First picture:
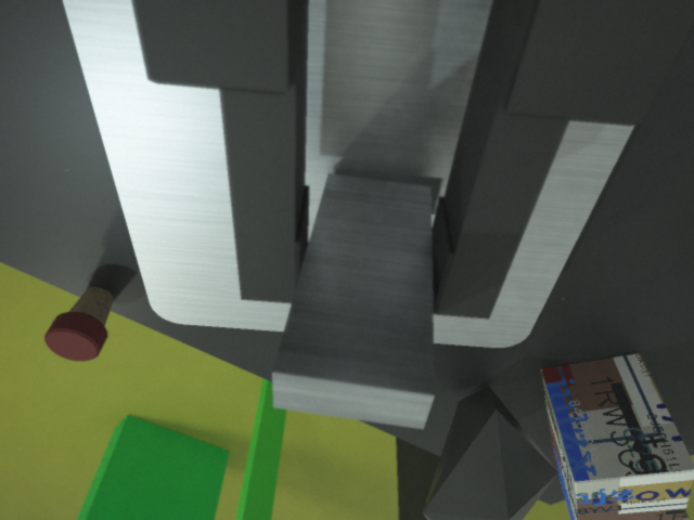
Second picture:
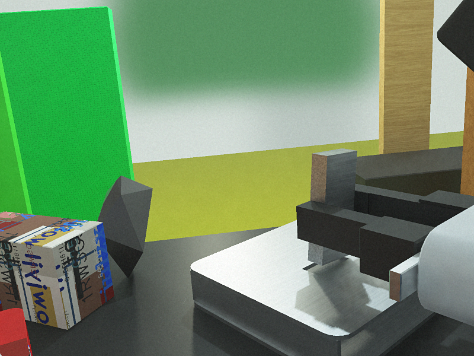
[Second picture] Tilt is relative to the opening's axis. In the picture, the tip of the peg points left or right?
left
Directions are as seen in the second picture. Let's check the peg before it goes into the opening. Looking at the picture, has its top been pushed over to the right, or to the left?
Right
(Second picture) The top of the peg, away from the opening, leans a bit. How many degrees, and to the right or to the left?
4° to the right
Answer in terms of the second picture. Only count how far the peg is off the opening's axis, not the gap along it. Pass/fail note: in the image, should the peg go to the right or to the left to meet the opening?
To the left
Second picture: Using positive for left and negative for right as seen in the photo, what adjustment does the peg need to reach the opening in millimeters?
+2.7 mm
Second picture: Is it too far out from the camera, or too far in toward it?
Too far out from the camera, 1.9 mm.
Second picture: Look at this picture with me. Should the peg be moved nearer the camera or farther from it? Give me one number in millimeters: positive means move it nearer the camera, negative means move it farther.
+1.9 mm
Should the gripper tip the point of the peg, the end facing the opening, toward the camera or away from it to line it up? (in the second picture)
Away from it
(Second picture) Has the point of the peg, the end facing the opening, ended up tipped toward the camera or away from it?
Toward the camera
